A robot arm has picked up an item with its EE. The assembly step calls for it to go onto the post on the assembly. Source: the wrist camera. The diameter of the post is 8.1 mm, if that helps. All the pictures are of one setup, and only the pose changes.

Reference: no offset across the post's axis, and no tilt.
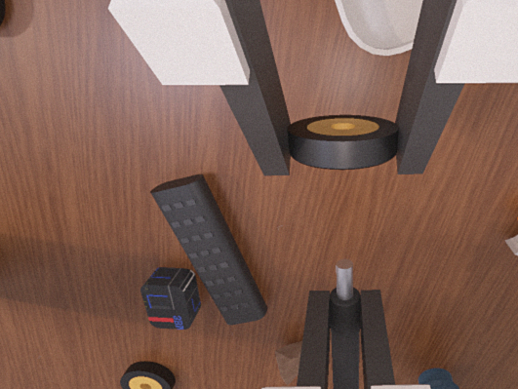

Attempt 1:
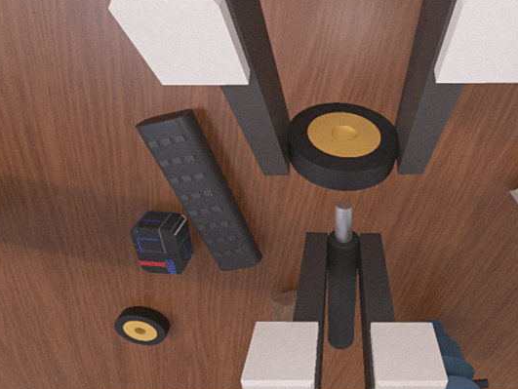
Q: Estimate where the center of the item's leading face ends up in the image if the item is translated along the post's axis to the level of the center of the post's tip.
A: [340, 206]

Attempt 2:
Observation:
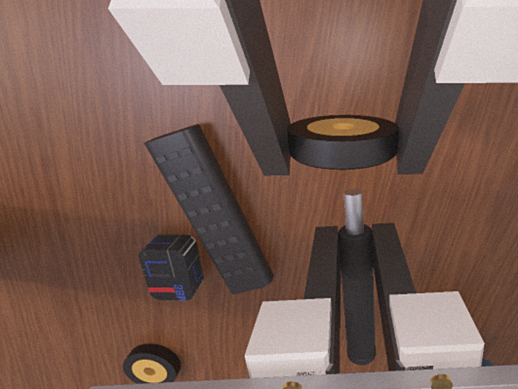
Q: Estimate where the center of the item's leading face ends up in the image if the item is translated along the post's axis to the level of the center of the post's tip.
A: [346, 194]

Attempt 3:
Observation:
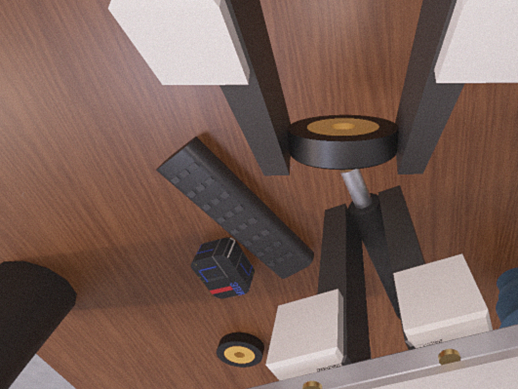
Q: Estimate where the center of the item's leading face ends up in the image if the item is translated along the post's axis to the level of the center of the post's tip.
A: [350, 168]

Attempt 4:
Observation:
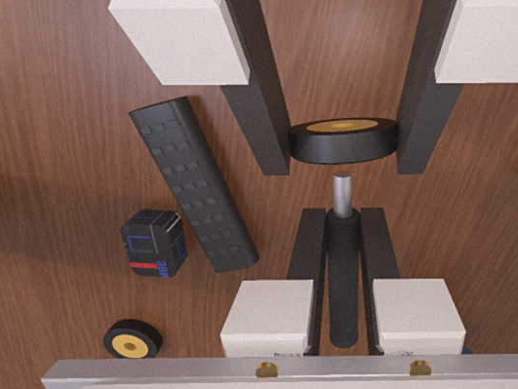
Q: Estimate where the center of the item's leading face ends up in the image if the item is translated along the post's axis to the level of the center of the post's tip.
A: [344, 175]

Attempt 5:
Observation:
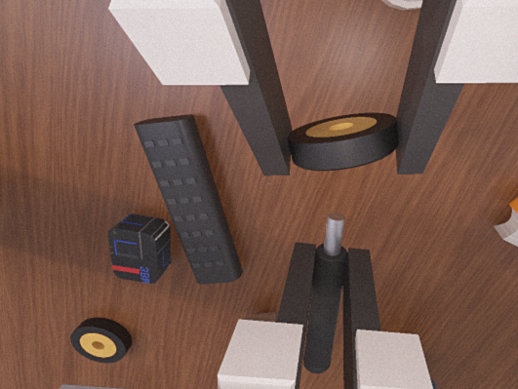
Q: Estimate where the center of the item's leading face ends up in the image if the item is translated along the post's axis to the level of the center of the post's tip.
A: [336, 220]
